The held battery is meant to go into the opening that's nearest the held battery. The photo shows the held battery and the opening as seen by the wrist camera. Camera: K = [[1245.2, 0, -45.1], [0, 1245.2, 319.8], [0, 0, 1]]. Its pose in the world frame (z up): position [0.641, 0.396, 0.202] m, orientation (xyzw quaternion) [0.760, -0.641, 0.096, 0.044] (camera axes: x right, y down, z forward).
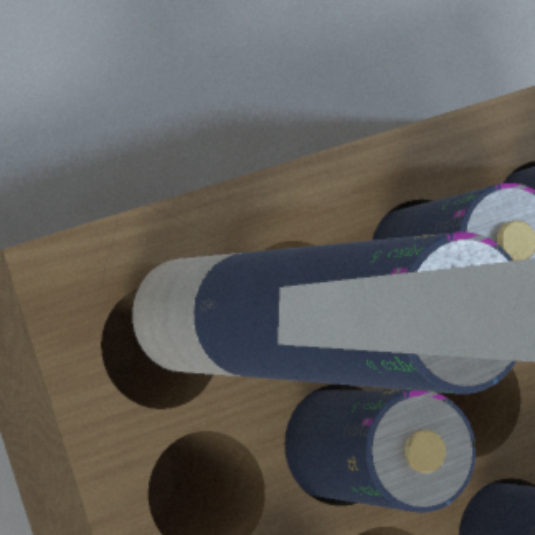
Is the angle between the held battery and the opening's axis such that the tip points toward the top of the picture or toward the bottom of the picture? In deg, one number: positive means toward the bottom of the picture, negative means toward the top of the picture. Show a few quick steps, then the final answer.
Tip at (182, 315)
20 mm back along its center line: (249, 314)
If it were straight, that would be at (234, 306)
The difference has a component of 9.7 px toward the bottom of the picture
At about 6.82 px/mm, that's 9.7 / 6.82 = 1.4 mm
Its back end leans asin(1.4 / 20) = 4° that way, so its tip points toward the top of the picture
Answer: -4

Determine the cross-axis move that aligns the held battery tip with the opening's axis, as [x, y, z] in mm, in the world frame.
[-5.4, 1.7, 0.0]

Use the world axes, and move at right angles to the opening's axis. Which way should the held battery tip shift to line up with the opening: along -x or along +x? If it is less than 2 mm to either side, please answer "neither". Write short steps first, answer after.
Move toward the bottom of the picture ≈ 4.6 mm, along [-0.96, -0.29, 0.00]
Move to the far side ≈ -3.2 mm, along [0.29, -0.96, 0.00]
x: 4.6 × -0.96 + -3.2 × 0.29 = -5.3 mm
Answer: -x

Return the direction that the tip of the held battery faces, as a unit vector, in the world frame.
[0.03, 0.13, -0.99]

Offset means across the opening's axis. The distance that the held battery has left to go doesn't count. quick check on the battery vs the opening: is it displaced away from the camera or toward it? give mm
away from the camera, 3.2 mm

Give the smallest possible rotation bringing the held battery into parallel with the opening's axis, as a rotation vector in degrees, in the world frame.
[-8, 2, 0]

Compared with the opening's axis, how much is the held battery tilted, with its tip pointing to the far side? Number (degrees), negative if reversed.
-7

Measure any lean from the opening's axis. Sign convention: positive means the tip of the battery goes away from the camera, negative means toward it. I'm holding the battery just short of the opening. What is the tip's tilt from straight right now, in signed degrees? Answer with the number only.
-7

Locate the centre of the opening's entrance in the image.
(160, 346)

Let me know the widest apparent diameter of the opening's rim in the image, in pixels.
125 px

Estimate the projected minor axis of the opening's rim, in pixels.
117 px

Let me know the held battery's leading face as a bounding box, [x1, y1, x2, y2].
[131, 259, 231, 371]

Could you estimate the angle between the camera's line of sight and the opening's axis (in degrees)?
21°

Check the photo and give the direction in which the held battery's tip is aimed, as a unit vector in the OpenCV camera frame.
[-0.32, 0.00, 0.95]

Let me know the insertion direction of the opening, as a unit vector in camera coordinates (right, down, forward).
[-0.20, 0.06, 0.98]
